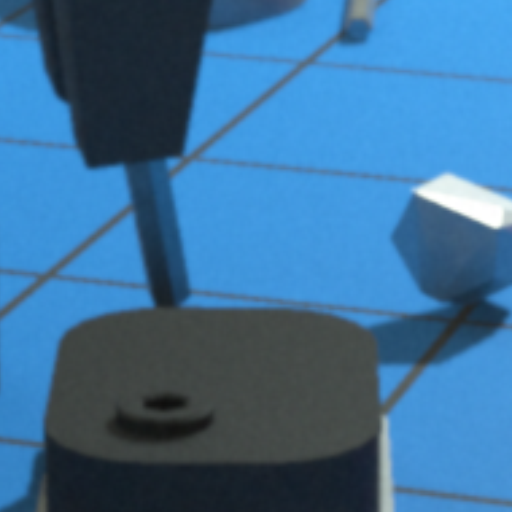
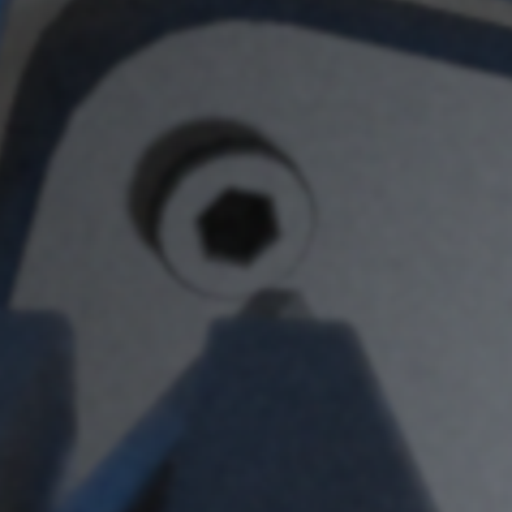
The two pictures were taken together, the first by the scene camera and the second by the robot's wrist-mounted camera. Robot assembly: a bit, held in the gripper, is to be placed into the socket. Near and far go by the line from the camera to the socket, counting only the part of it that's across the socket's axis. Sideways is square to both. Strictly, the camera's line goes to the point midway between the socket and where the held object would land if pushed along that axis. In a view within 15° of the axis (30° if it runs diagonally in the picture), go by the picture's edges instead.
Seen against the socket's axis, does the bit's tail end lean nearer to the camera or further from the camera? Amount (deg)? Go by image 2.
Nearer, 24°
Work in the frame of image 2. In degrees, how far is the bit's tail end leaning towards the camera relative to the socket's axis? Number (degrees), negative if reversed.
24
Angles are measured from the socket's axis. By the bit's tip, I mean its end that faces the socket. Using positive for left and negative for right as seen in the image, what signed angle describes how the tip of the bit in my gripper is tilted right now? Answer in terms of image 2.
-15°
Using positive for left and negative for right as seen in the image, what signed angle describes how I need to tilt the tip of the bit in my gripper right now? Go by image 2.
15°
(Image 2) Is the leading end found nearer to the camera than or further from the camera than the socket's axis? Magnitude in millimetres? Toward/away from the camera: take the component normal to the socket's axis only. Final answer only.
0 mm
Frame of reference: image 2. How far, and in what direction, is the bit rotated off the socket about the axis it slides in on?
17 degrees counterclockwise
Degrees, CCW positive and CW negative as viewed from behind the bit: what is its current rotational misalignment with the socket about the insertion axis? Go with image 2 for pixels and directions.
17°
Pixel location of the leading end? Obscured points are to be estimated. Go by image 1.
[170, 295]
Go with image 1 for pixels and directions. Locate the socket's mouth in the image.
[164, 402]
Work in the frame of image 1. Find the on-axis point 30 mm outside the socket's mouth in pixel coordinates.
[161, 132]
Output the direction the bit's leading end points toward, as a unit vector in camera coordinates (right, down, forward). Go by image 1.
[0.09, 0.67, 0.74]
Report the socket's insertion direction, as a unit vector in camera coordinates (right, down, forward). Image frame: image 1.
[-0.01, 0.94, 0.34]
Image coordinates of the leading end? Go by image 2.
[279, 322]
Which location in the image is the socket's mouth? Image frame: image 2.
[237, 227]
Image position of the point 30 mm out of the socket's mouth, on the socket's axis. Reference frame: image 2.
[370, 463]
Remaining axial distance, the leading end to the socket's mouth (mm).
12 mm
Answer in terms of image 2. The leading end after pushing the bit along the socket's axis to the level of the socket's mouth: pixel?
[233, 237]
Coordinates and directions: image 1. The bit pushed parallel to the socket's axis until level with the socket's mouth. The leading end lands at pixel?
[171, 402]
